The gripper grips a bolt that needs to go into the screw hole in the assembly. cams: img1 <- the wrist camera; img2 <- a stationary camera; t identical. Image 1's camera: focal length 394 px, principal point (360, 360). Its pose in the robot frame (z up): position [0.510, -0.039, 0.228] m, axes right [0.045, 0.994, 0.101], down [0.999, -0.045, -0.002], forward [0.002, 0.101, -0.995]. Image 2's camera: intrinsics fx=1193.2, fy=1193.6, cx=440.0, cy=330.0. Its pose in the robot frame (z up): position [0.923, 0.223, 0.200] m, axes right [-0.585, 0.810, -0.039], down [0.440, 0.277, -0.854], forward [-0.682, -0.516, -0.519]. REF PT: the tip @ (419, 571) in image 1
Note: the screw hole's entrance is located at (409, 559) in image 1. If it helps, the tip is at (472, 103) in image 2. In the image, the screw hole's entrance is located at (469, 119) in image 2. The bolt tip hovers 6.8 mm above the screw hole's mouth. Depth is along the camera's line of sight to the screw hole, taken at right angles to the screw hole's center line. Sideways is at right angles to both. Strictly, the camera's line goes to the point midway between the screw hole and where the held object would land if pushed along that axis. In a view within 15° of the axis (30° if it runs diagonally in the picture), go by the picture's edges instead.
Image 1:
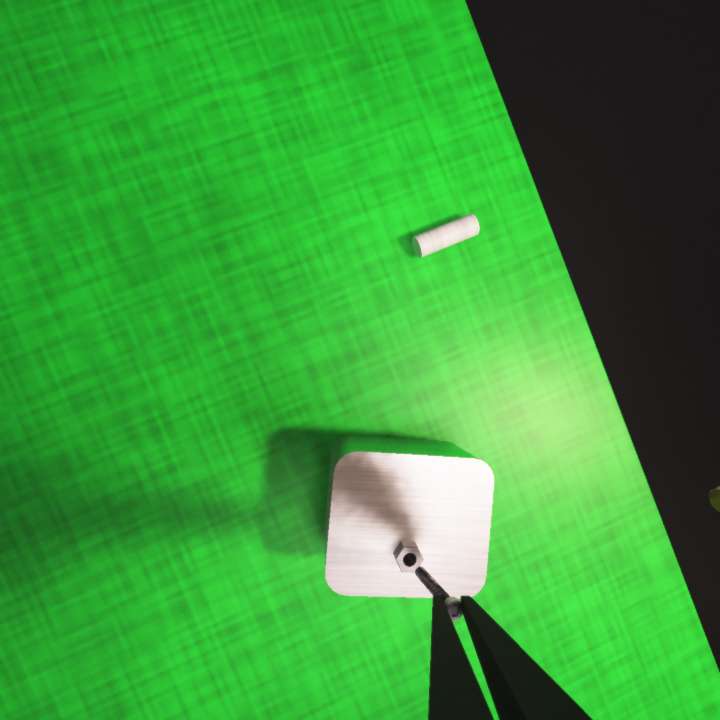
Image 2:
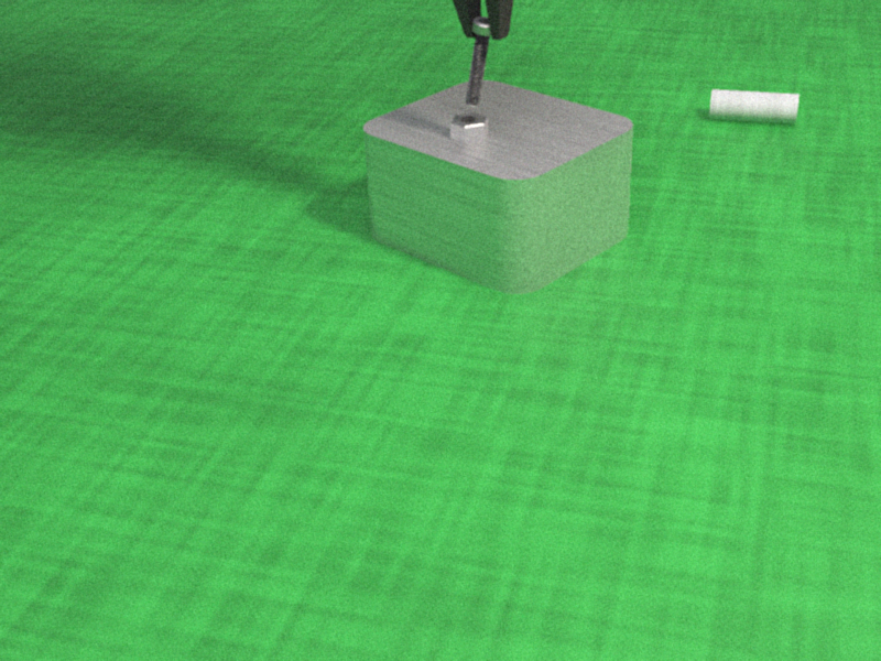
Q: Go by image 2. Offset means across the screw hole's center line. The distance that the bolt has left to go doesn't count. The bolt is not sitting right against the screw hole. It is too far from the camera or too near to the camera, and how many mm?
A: Too near to the camera, by 3 mm.

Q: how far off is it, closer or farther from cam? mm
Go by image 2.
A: closer, 3 mm

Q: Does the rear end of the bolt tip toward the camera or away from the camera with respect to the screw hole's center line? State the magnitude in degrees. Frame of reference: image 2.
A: Toward, 7°

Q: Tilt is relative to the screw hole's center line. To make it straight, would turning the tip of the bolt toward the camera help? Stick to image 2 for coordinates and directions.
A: Yes

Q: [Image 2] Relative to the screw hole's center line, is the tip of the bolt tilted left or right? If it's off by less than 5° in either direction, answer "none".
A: Left
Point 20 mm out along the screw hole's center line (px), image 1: (420, 584)
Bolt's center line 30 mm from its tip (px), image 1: (455, 611)
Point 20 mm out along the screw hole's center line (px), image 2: (467, 63)
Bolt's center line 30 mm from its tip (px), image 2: (485, 21)
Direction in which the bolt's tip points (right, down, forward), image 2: [-0.12, 0.78, 0.62]
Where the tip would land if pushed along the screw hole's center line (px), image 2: (472, 122)
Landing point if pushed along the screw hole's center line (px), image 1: (416, 563)

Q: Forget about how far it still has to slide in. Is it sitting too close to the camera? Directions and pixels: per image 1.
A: No

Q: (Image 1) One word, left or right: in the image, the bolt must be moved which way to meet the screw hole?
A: left

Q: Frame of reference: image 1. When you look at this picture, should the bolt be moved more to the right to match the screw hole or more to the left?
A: left
